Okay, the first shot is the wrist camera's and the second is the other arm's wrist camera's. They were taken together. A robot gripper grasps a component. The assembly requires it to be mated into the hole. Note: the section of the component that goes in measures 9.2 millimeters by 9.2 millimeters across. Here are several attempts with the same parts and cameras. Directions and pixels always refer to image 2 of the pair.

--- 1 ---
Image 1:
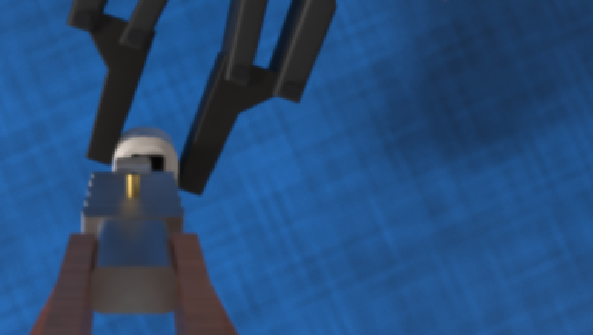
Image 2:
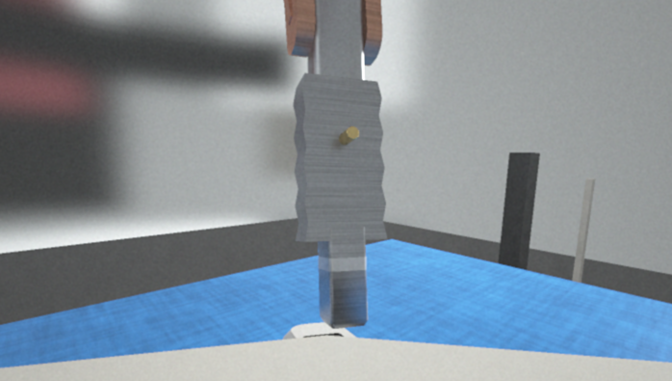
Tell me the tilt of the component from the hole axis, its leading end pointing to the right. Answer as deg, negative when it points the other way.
0.1
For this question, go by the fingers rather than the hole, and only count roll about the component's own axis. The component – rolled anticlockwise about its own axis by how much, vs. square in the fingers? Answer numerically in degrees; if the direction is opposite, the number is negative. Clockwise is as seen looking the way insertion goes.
0.0
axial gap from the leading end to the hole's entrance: 3.7 mm

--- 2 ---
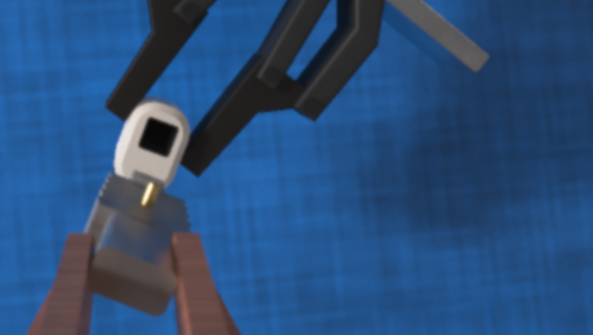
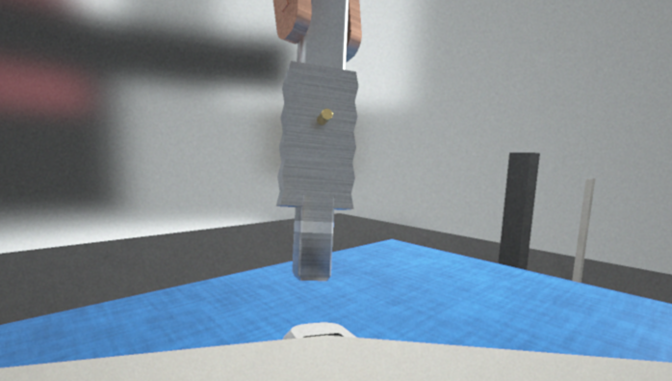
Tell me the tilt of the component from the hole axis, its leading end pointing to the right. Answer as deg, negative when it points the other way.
-3.9
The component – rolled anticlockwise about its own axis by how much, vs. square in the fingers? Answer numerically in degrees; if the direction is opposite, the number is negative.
-21.3
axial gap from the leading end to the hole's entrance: 12.5 mm

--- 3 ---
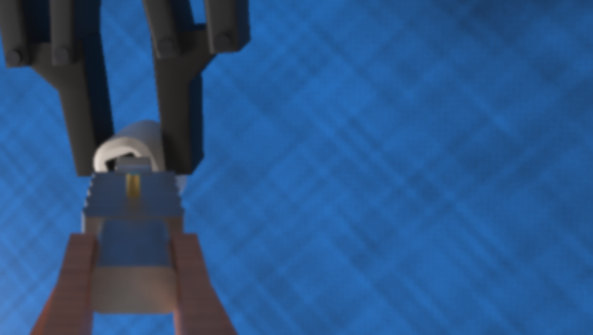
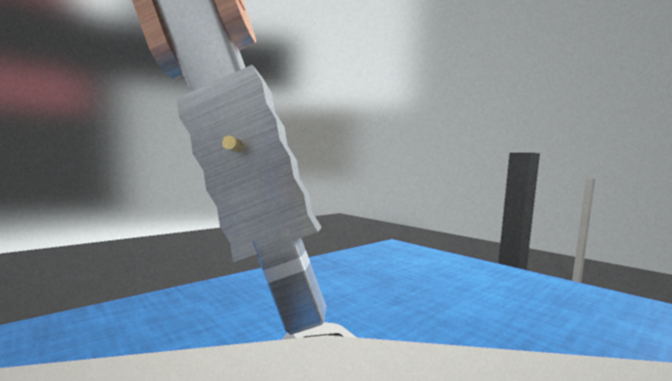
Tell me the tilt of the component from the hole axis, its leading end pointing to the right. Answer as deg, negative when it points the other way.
19.2
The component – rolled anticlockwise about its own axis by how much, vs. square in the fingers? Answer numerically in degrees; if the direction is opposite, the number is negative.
0.0
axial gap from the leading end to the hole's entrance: 4.3 mm

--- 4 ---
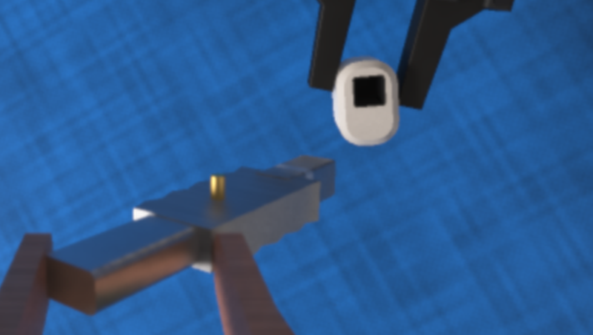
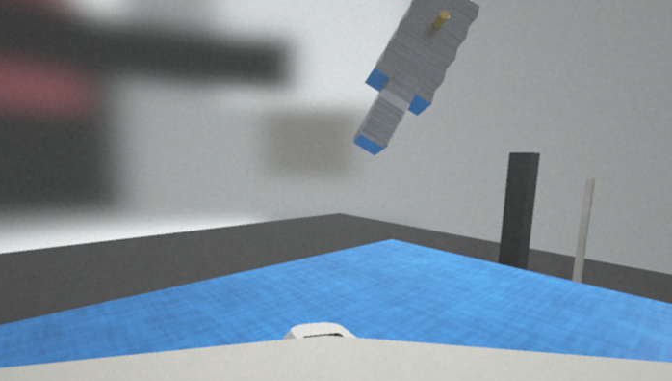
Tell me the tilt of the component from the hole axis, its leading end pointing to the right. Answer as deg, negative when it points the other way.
-29.1
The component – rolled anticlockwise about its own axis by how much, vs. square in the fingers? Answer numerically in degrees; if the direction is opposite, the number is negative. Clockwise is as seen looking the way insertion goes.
1.5
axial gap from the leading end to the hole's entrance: 50.4 mm

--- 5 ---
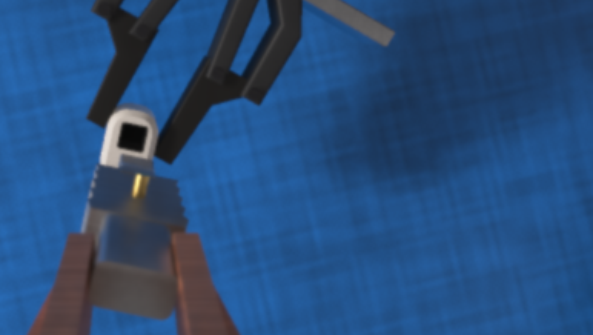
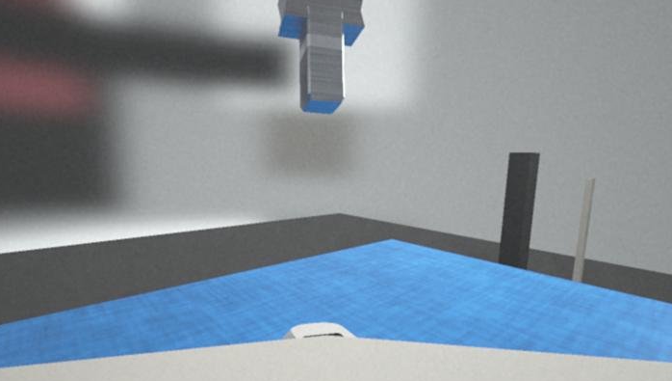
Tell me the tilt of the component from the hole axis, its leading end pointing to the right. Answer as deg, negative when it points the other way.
-0.4
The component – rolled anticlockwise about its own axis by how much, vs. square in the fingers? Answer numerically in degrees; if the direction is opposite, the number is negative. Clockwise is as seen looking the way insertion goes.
-12.2
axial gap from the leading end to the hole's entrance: 55.5 mm

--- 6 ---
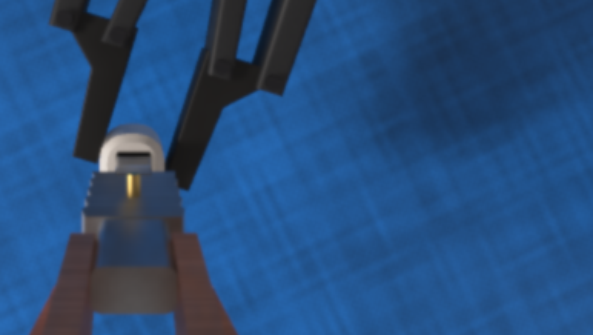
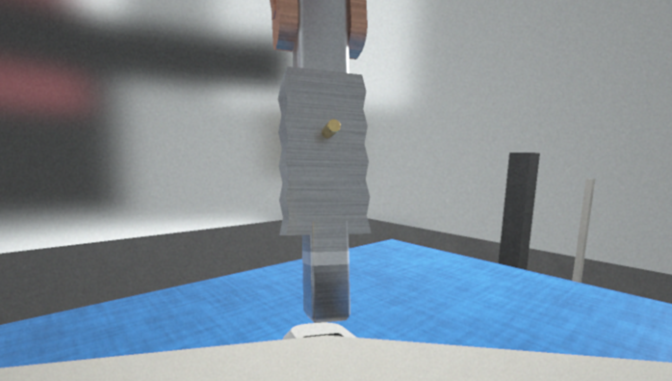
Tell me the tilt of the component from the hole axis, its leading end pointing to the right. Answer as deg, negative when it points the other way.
0.0
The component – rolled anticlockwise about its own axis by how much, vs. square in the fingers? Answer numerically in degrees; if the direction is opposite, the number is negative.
0.0
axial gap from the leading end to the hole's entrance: 5.1 mm
